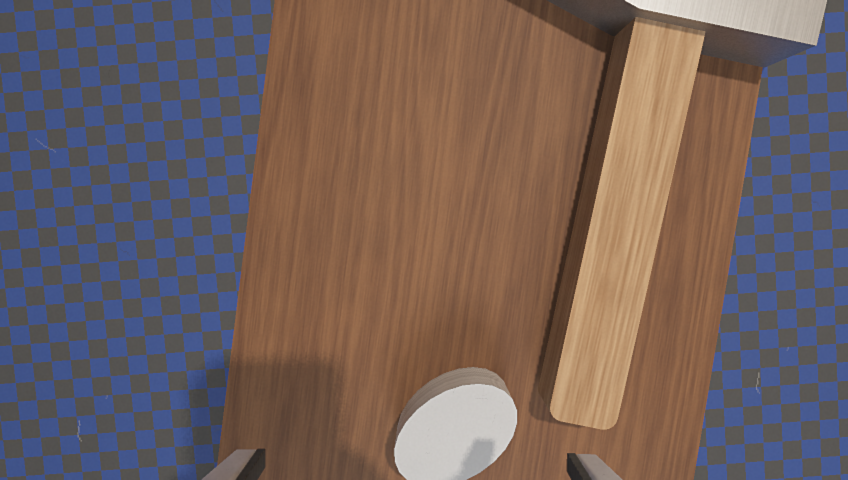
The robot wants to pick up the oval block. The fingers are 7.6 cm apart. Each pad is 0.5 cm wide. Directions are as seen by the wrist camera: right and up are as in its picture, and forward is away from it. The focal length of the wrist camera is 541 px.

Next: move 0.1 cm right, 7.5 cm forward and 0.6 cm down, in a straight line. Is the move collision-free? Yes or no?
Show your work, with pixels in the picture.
Path of the gripper's tip: (416, 459) to (421, 398)
Height above the table: 10.1 cm to 2.7 cm
Nothing is in the way.
Answer: Yes

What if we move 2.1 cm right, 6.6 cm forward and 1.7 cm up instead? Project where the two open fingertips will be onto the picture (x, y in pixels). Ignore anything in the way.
(373, 340) and (576, 343)

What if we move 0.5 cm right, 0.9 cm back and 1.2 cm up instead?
(277, 420) and (598, 424)

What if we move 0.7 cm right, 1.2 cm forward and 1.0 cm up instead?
(304, 401) and (580, 405)

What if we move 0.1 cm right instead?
(270, 457) and (570, 461)

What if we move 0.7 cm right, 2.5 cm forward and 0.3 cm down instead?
(312, 432) and (566, 435)
